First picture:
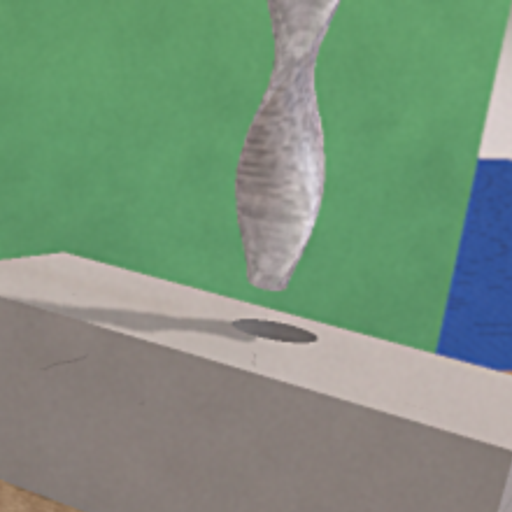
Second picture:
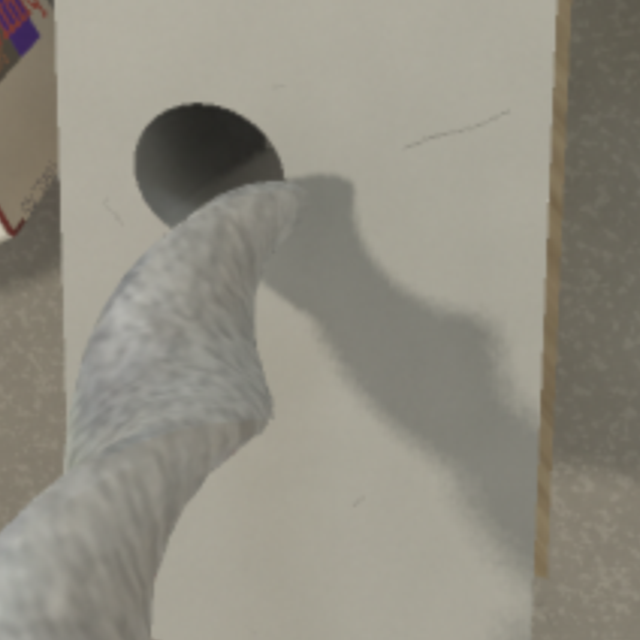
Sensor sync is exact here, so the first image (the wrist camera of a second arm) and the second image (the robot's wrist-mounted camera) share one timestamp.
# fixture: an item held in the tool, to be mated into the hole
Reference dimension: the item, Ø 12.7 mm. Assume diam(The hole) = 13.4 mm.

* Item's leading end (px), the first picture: [267, 282]
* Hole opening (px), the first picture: [274, 330]
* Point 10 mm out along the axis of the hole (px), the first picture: [288, 265]
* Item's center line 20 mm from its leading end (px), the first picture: [284, 141]
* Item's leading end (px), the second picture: [241, 223]
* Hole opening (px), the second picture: [207, 174]
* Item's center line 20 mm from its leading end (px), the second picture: [188, 351]
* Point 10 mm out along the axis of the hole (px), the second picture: [178, 216]
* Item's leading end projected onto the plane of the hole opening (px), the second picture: [260, 189]
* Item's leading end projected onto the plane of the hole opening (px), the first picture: [256, 333]
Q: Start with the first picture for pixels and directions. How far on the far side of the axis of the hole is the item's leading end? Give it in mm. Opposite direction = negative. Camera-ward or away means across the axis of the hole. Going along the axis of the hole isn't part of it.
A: -4
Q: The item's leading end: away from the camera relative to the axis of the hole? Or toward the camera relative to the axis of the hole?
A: Toward
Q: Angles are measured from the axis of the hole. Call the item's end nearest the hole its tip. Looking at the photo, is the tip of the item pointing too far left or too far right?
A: It's pointing too far right.
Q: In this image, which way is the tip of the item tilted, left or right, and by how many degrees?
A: Right, 4 degrees
